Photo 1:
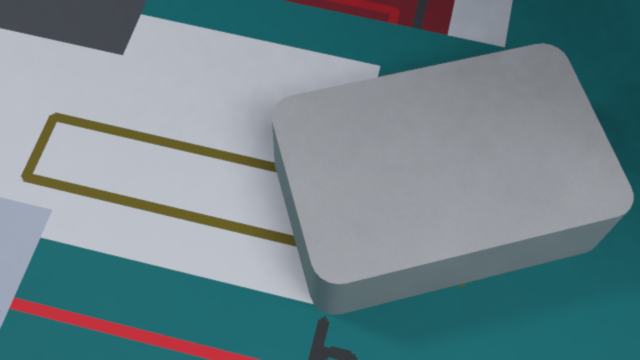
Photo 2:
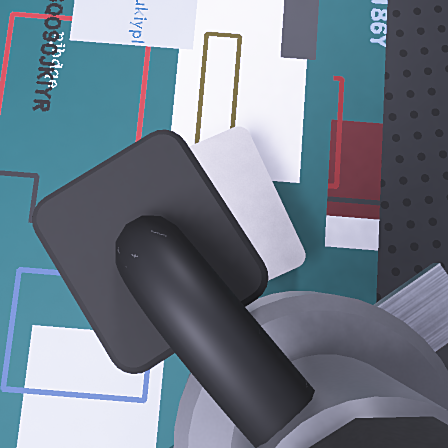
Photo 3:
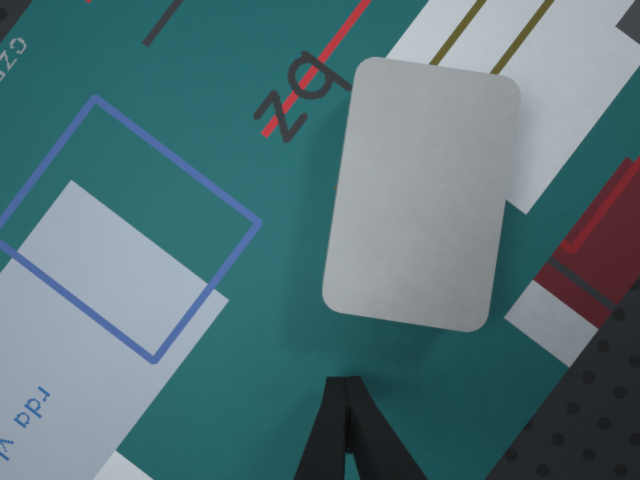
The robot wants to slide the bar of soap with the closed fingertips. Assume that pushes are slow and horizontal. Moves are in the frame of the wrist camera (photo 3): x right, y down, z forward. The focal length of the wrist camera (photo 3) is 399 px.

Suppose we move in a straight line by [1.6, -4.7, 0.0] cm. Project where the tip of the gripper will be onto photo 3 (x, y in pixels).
[384, 273]

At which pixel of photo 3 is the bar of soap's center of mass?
[412, 198]

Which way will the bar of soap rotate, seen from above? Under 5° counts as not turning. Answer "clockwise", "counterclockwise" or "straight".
straight

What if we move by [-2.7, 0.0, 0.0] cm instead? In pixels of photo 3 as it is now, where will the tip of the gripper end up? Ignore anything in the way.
[273, 395]
